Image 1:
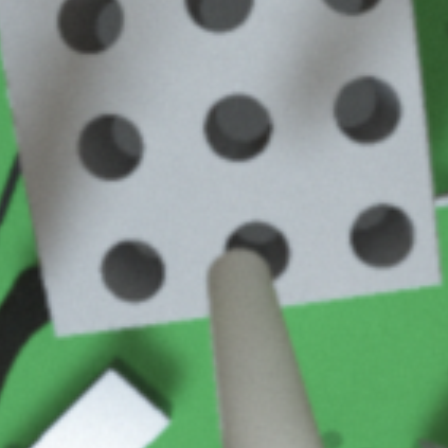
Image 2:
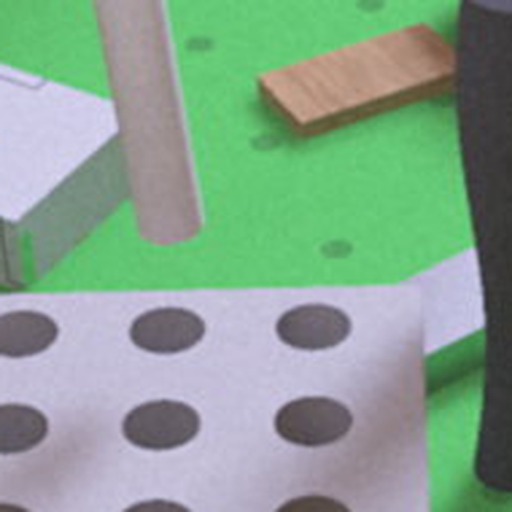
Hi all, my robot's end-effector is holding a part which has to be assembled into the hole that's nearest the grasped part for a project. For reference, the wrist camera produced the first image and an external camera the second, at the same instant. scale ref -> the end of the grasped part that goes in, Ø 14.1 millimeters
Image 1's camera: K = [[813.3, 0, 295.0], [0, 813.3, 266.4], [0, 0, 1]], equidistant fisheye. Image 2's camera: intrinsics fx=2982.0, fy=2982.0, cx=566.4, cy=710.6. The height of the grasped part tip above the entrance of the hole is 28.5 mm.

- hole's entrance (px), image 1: (256,254)
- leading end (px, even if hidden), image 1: (238,278)
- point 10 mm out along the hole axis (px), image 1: (256,264)
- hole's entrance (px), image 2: (167,330)
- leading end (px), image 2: (171,229)
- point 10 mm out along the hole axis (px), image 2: (163,293)
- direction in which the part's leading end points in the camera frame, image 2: [0.08, 0.77, 0.64]
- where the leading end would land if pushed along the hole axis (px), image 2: (182,336)
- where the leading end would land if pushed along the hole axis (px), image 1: (241,247)
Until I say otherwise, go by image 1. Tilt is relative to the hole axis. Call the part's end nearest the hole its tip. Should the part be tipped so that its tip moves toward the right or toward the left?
Its tip should move toward the right.
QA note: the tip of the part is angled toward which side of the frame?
Left
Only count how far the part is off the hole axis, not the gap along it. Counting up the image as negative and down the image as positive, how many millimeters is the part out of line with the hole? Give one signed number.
-1.7 mm
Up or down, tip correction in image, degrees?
Down 5°
